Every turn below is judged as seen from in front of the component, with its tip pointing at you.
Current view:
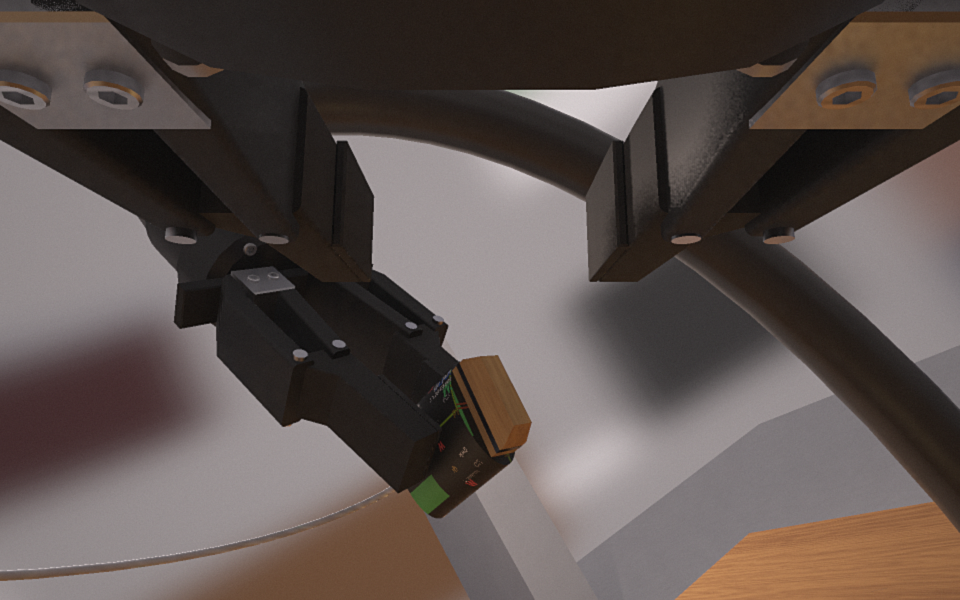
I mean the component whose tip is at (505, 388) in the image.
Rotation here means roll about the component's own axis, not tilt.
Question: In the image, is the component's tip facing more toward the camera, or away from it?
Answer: Toward

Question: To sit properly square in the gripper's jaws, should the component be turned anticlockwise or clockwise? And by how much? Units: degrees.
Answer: 12° anticlockwise
